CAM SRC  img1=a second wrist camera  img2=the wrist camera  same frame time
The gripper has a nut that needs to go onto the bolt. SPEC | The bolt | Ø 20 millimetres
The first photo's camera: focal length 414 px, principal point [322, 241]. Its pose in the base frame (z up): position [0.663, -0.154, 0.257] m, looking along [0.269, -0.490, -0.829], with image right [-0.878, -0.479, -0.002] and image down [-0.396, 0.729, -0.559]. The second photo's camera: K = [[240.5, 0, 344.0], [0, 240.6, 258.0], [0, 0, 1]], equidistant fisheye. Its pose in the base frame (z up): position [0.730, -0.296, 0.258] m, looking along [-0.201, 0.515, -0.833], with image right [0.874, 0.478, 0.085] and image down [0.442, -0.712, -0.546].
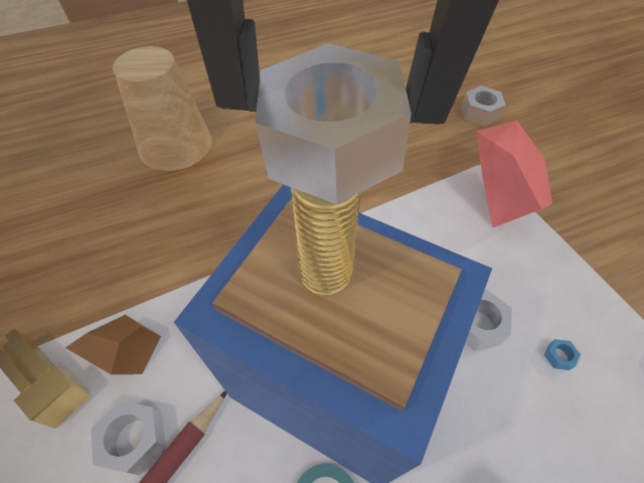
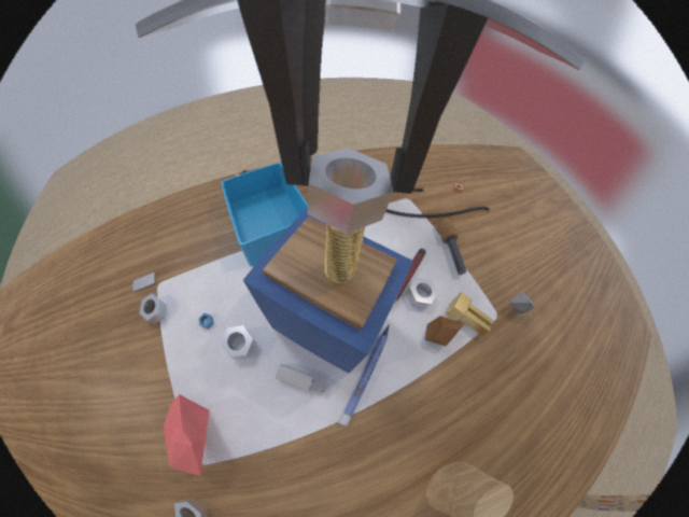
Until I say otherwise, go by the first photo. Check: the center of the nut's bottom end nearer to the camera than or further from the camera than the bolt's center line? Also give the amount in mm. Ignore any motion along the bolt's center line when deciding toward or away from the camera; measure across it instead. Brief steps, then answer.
The first photo: bottom at [333, 148], bolt at [326, 180]
The second photo: bottom at [345, 202], bolt at [346, 217]
Let g be the gap along the axis, d the offset away from the first photo's camera, and s the offset to the right in the first photo
s ≈ 1.8 mm
In the first photo it looks 7.8 mm out along the axis: 0.67 g + 0.74 d - 0.01 s = 7.8
In the second photo it looks 6.7 mm out along the axis: 0.69 g - 0.73 d - 0.06 s = 6.7
Solving: g = 10.7 mm, d = 0.8 mm
=> further, 0.8 mm
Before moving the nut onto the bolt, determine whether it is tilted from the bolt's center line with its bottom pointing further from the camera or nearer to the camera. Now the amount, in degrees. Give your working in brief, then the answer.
If it were straight, the nut would be seen about 47° from end-on
It's seen about 47° from end-on
Its tail end leans 47 - 47 = 0°
=> 0°
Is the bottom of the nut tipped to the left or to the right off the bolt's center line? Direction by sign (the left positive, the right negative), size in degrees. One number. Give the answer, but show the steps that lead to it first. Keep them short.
Bottom at [333, 148]
10 mm back along its center line: [332, 116]
If it were straight, that would be at [334, 116]
The difference has a component of 2.5 px to the left
At about 4.31 px/mm, that's 2.5 / 4.31 = 0.6 mm
Its tail end leans asin(0.6 / 10) = 3° that way, so its bottom points to the right
=> -3
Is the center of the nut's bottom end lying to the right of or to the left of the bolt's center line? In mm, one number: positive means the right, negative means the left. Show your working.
Bottom at [333, 148], bolt at [326, 180]
Gap along the axis ≈ 10.8 mm
Pushed straight on, it lands at [332, 178]
Its miss has a component of 6.6 px to the right
Scale that way ≈ 3.66 px/mm
Offset = 6.6 / 3.66 = 1.8 mm
=> 1.8
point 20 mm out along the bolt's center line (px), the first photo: [326, 121]
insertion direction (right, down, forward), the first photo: [0.00, 0.56, 0.83]
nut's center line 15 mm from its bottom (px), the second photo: [350, 176]
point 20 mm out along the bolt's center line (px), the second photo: [351, 185]
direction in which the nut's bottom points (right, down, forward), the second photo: [-0.14, 0.54, 0.83]
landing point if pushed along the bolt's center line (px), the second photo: [343, 218]
